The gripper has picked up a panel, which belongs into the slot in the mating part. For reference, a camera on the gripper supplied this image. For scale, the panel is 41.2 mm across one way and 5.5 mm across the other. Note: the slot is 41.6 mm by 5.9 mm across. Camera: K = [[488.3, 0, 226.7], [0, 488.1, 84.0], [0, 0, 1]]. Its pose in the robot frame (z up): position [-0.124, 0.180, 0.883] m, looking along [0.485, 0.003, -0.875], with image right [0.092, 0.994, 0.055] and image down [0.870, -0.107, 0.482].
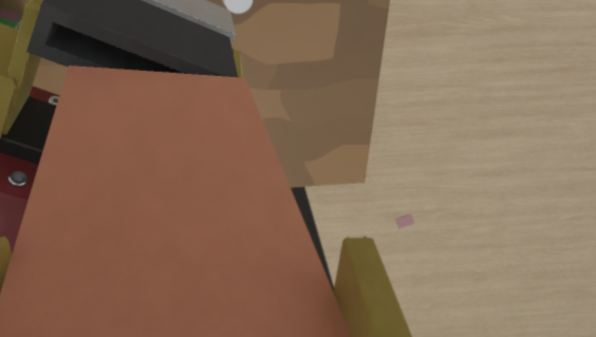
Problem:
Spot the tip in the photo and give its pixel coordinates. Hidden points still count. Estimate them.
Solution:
x=159, y=82
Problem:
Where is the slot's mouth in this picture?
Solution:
x=135, y=66
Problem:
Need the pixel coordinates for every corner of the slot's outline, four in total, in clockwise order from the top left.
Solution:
x=53, y=22, x=219, y=87, x=209, y=106, x=45, y=45
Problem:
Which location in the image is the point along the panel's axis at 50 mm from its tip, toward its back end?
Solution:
x=170, y=236
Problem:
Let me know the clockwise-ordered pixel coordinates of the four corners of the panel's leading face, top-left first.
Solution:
x=68, y=65, x=244, y=77, x=241, y=97, x=68, y=86
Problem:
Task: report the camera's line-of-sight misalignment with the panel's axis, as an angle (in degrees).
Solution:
27°
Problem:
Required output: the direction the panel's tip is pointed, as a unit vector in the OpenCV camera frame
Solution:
[-0.15, -0.46, 0.87]
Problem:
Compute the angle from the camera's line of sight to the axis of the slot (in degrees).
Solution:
25°
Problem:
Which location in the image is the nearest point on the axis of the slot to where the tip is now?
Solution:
x=134, y=71
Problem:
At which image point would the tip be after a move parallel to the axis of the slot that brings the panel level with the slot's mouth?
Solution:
x=159, y=76
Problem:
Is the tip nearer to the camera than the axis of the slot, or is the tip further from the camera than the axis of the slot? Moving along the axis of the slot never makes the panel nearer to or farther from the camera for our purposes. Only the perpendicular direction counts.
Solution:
Further
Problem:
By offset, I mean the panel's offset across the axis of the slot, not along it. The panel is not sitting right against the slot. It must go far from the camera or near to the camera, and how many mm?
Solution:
Near to the camera, by 1.5 mm.
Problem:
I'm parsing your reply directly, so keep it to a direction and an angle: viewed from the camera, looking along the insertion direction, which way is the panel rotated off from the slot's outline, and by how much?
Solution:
counterclockwise 16°
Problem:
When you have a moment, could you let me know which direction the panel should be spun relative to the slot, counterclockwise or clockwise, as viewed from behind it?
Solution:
Clockwise
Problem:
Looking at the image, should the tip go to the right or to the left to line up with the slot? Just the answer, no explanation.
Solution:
Left
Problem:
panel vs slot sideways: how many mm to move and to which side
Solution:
6.1 mm, left
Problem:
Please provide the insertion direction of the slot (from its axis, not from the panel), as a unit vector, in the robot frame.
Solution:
[0.05, -0.02, -1.00]
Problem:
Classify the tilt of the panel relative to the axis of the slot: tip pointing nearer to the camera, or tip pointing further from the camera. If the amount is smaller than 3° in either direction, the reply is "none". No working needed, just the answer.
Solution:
none
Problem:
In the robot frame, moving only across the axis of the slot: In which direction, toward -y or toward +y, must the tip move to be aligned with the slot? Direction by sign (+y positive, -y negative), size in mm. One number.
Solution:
-5.3
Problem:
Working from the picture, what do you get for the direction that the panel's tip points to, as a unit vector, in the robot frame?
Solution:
[0.01, -0.10, -0.99]
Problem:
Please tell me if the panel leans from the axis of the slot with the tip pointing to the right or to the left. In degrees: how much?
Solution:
Left, 5°
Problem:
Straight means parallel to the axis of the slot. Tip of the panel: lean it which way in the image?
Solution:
Right
